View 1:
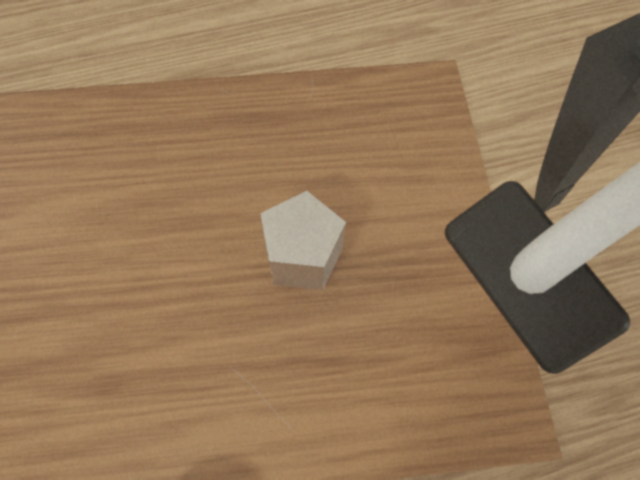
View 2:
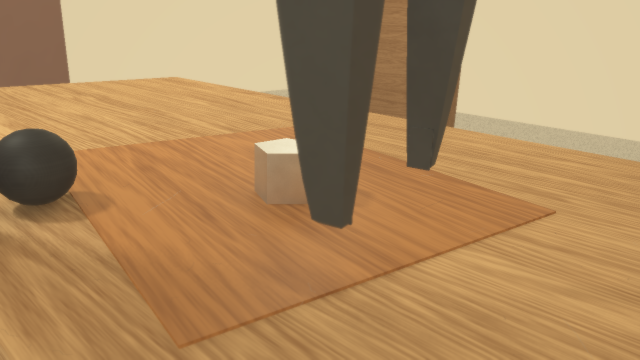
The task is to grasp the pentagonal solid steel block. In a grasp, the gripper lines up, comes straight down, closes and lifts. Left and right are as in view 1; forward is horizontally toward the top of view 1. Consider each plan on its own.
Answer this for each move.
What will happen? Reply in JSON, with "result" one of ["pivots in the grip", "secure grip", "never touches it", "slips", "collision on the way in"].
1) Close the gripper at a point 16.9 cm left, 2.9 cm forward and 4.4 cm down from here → {"result": "secure grip"}
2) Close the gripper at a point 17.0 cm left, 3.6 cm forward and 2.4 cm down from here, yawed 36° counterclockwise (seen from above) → {"result": "secure grip"}
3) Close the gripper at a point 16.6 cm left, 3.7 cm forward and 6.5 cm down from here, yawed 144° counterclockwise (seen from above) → {"result": "collision on the way in"}
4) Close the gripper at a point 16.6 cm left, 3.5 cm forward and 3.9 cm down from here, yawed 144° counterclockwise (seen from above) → {"result": "secure grip"}
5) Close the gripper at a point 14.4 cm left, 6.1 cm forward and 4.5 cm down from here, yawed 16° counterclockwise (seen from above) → {"result": "never touches it"}
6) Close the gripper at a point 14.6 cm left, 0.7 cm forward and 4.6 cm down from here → {"result": "collision on the way in"}
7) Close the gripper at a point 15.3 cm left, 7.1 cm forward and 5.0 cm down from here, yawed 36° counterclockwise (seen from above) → {"result": "never touches it"}
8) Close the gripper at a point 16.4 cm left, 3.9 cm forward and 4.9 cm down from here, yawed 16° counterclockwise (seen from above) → {"result": "secure grip"}
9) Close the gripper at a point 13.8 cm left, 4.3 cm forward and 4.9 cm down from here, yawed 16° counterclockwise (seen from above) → {"result": "slips"}
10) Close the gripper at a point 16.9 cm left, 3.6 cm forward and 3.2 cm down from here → {"result": "secure grip"}
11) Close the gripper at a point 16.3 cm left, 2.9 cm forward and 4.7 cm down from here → {"result": "secure grip"}
